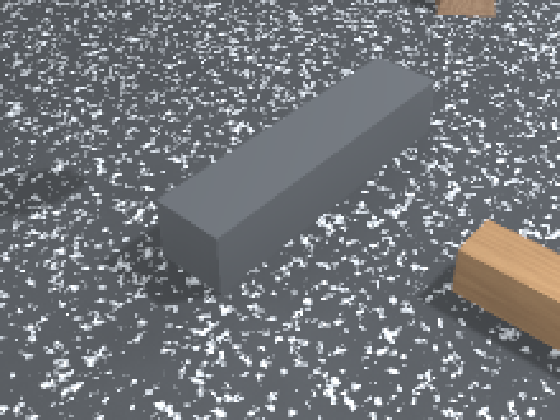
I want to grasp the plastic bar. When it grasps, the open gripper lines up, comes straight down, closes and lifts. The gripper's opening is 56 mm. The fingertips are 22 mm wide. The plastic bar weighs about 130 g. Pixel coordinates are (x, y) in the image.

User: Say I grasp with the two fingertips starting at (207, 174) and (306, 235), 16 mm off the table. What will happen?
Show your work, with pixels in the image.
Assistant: Way in: clear.
The fingers overlap it by 14 mm from their tips.
Width at the pads: 33 mm
Once gripped, the pads press on it head-on.
Weight: about 130 g
Center of mass: (308, 161), 37 mm horizontally from the middle of where it's gripped
The pads can hold that.
Answer: It's held firmly, and lifts cleanly.
